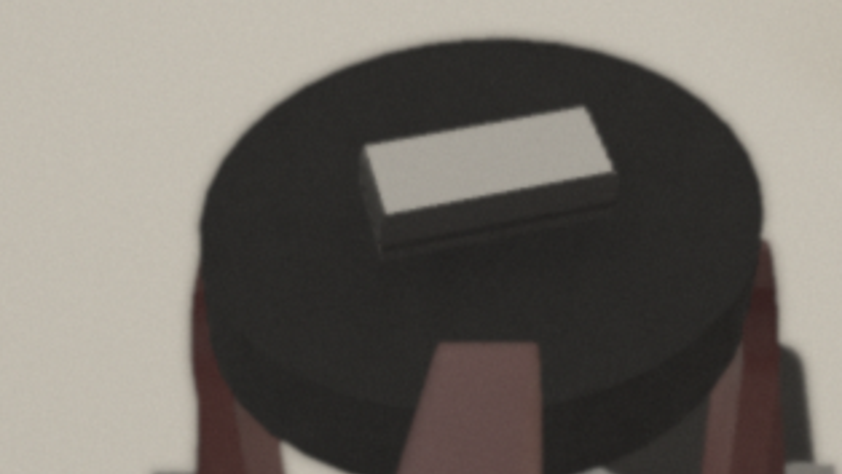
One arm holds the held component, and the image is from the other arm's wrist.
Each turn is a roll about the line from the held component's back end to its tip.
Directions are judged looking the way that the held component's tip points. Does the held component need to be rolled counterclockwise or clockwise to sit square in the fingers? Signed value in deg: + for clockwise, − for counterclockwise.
-16

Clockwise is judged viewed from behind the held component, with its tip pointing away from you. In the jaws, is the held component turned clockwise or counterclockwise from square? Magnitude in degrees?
Clockwise, 16°
